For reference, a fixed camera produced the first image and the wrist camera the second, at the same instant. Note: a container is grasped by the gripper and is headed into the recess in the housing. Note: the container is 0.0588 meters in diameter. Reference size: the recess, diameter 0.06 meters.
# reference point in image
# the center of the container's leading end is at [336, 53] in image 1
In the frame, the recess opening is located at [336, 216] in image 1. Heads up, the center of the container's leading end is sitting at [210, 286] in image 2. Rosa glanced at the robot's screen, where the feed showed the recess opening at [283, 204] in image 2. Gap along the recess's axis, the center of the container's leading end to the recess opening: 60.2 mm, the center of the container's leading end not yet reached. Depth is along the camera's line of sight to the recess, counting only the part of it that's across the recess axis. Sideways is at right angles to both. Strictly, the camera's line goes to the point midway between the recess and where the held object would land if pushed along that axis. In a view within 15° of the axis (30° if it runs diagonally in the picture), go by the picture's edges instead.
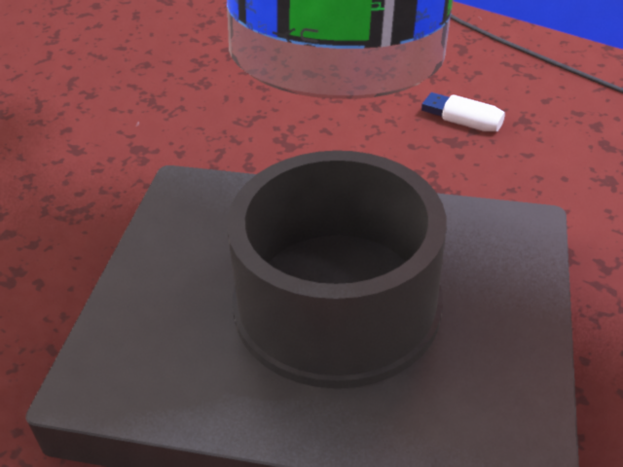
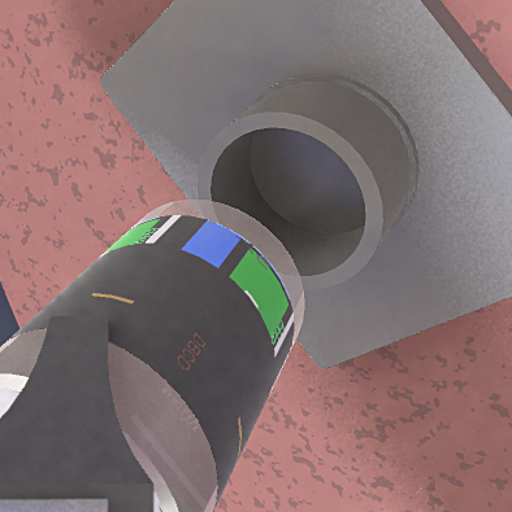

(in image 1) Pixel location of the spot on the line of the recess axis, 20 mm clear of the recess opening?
[335, 169]
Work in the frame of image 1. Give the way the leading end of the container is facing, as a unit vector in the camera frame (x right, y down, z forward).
[-0.03, 0.80, 0.60]
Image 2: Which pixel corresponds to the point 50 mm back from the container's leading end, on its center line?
[139, 380]
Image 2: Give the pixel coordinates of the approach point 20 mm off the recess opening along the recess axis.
[261, 228]
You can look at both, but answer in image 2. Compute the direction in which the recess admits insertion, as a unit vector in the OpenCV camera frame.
[0.54, -0.41, 0.74]
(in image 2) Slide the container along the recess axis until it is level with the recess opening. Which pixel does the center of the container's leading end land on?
[285, 205]
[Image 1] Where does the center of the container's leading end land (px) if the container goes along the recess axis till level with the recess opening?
[337, 216]
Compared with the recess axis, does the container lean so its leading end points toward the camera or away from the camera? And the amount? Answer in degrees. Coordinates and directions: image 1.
Toward, 7°
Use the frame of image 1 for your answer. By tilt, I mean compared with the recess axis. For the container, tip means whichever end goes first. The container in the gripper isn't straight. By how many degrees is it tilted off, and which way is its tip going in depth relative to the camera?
7°, tip toward the camera
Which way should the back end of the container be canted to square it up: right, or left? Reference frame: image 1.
It should be canted left.
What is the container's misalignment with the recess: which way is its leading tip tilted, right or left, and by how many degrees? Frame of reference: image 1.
Left, 3 degrees
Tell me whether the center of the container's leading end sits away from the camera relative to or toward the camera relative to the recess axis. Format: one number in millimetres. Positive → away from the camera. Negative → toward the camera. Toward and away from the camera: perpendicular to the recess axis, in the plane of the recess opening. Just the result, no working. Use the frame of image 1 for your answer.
0
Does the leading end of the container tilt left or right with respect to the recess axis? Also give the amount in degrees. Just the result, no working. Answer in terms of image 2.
Left, 3°
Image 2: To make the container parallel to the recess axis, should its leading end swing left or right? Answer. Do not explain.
Right
